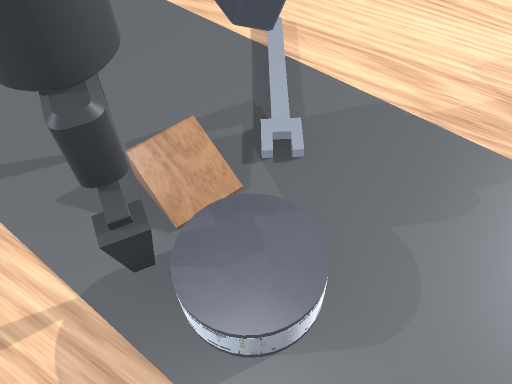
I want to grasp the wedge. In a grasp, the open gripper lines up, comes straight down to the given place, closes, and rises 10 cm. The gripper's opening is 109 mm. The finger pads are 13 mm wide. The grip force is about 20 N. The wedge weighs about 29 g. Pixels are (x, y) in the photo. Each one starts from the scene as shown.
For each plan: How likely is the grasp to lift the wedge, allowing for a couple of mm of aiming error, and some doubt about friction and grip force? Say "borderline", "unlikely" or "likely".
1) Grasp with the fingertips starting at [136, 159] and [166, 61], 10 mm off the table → unlikely
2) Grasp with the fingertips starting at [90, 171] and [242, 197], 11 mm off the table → unlikely
